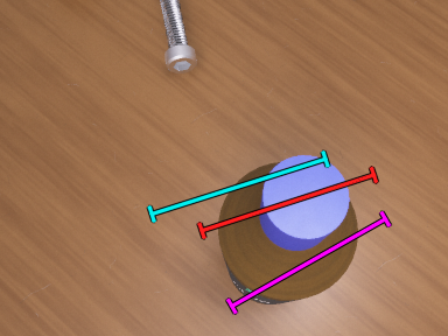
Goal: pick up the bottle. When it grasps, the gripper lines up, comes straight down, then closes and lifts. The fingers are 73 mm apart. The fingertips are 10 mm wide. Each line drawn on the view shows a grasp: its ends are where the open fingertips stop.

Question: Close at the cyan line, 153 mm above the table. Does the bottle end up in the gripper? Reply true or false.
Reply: false
